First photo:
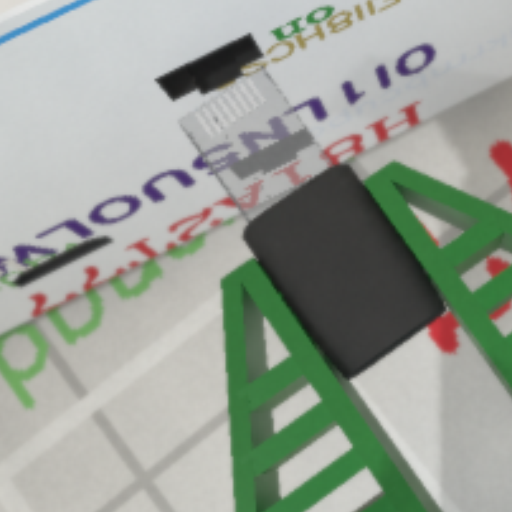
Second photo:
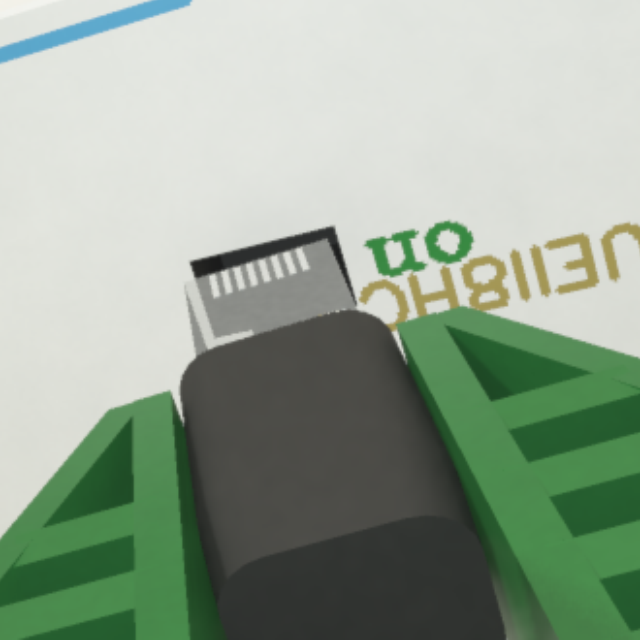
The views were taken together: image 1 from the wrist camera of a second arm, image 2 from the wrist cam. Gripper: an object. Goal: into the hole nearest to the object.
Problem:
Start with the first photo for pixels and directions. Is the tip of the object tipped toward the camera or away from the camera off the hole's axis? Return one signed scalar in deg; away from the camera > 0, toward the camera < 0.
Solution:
-7
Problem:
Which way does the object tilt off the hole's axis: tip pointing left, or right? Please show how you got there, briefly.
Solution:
Tip at (225, 99)
30 mm back along its center line: (371, 306)
If it were straight, that would be at (335, 321)
The difference has a component of 39.3 px right
At about 8.95 px/mm, that's 39.3 / 8.95 = 4.4 mm
Its rear end leans asin(4.4 / 30) = 8° that way, so its tip points left
Answer: Left
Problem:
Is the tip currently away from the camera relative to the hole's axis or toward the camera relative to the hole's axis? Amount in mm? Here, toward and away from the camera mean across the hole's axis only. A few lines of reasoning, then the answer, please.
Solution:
The first photo: tip at (225, 99), hole at (210, 67)
The second photo: tip at (265, 294), hole at (272, 283)
Let g be the gap along the axis, d the offset away from the first photo's camera, and s the offset to the right in the first photo
s ≈ -0.2 mm
In the first photo it looks 4.0 mm out along the axis: 0.89 g + 0.45 d = 4.0
In the second photo it looks 0.9 mm out along the axis: 0.4 g + 0.89 d - 0.24 s = 0.9
Solving: g = 5.2 mm, d = -1.4 mm
Answer: Toward, 1.4 mm
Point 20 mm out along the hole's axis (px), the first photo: (281, 209)
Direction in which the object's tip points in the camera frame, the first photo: [-0.59, -0.80, 0.10]
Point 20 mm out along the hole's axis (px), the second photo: (266, 400)
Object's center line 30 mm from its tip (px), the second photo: (342, 554)
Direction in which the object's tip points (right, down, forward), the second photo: [0.01, -0.39, 0.92]
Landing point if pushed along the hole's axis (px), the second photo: (267, 269)
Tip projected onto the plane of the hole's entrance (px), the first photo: (207, 63)
